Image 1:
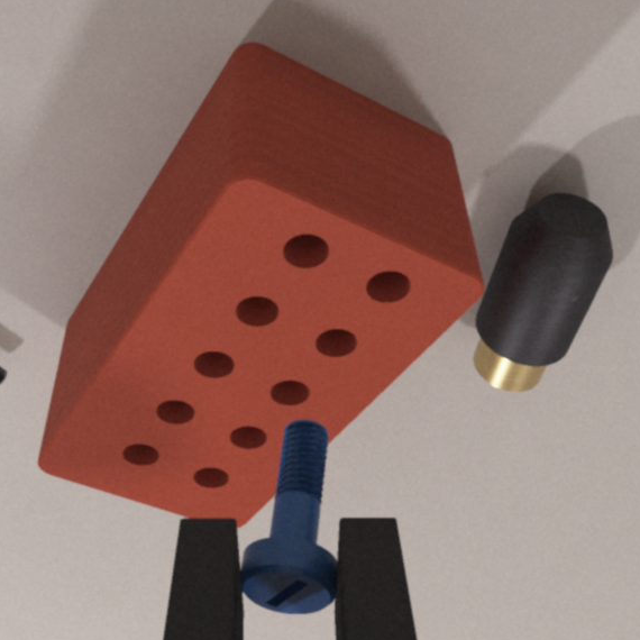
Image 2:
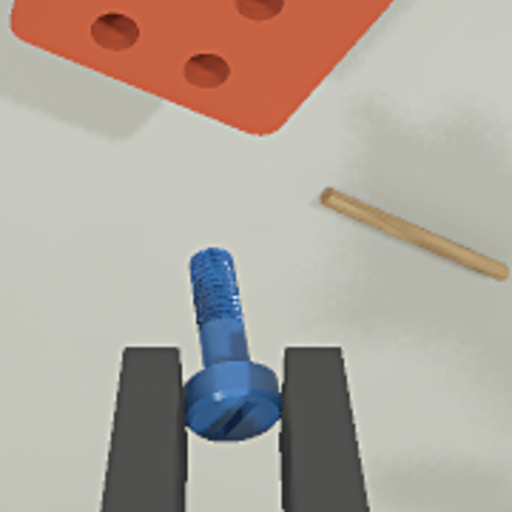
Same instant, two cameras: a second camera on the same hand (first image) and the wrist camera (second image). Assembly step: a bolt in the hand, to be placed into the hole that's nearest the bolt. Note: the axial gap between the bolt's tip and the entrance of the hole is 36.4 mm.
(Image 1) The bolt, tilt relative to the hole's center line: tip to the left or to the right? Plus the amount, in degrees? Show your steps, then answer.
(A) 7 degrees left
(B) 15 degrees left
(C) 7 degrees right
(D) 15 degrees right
Tip at x=306, y=431
20 mm back along its center line: x=289, y=570
If it were straight, that would be at x=311, y=569
The difference has a component of 21.7 px to the left
At about 8.51 px/mm, that's 21.7 / 8.51 = 2.5 mm
Its back end leans asin(2.5 / 20) = 7° that way, so its tip points to the right
=> C

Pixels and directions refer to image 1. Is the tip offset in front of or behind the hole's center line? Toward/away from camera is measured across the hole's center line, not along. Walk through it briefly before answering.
Image 1: tip at x=306, y=431, hole at x=306, y=251
Image 2: tip at x=210, y=260, hole at x=206, y=71
Let g be the gap along the axis, d the offset away from image 1's camera, and s the offset to the right in image 1
s ≈ -0.8 mm
In image 1 it looks 23.9 mm out along the axis: 0.67 g + 0.74 d = 23.9
In image 2 it looks 24.9 mm out along the axis: 0.67 g - 0.74 d + 0.05 s = 24.9
Solving: g = 36.4 mm, d = -0.7 mm
=> In front
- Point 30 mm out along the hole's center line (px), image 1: x=311, y=397
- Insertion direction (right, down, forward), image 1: [0.02, -0.70, 0.72]
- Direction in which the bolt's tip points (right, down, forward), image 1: [0.14, -0.71, 0.69]
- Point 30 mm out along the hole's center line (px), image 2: x=204, y=218
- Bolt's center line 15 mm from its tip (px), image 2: x=226, y=359
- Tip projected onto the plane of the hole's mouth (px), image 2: x=211, y=75
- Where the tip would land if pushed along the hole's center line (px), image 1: x=300, y=247
